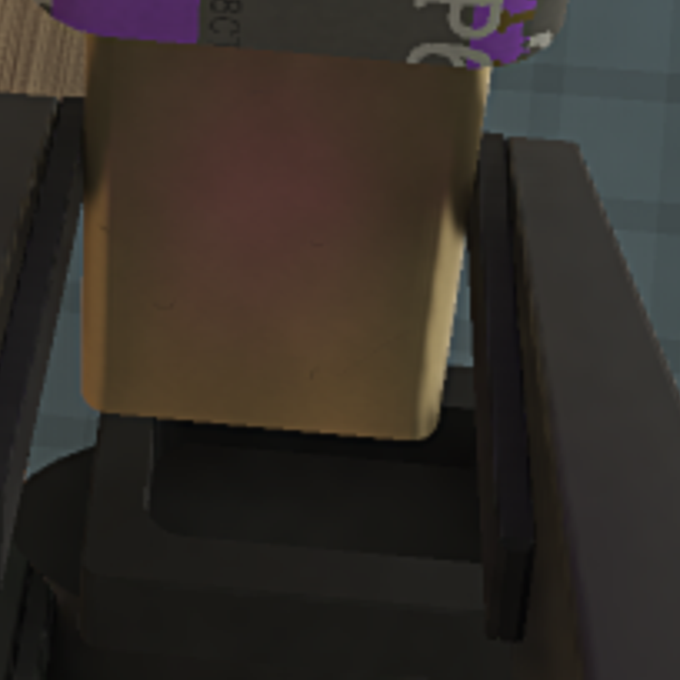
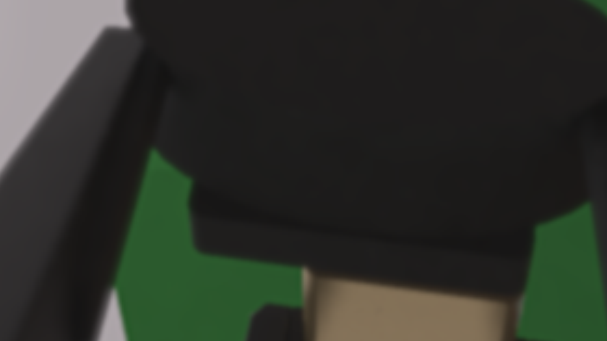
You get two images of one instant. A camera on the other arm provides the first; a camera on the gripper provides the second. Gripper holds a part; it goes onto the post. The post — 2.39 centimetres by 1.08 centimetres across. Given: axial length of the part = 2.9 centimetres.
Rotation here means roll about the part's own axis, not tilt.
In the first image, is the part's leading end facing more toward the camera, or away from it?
Toward

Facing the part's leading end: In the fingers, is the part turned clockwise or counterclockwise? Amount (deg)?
Counterclockwise, 4.1°
